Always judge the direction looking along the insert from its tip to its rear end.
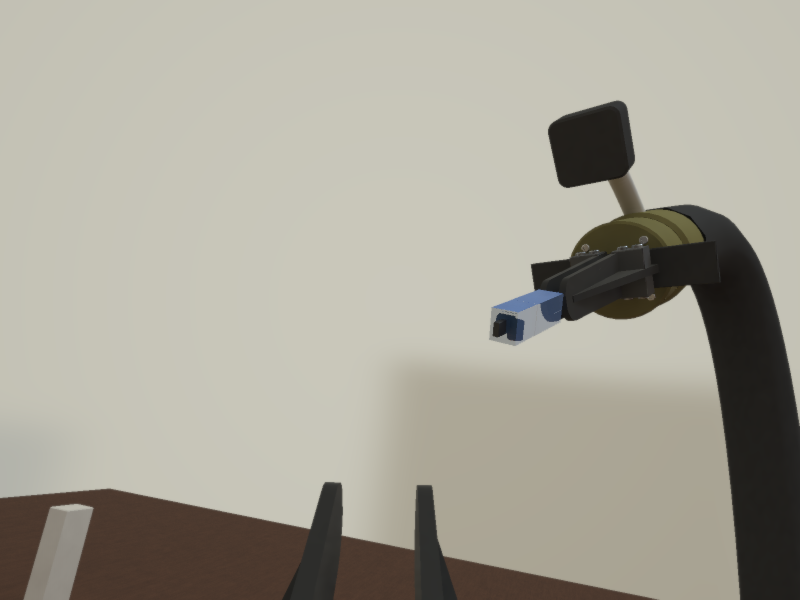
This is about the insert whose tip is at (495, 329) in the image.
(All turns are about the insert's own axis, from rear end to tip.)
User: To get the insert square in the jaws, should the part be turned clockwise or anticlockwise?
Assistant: anticlockwise
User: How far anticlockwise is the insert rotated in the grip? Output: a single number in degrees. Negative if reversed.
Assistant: -14.0
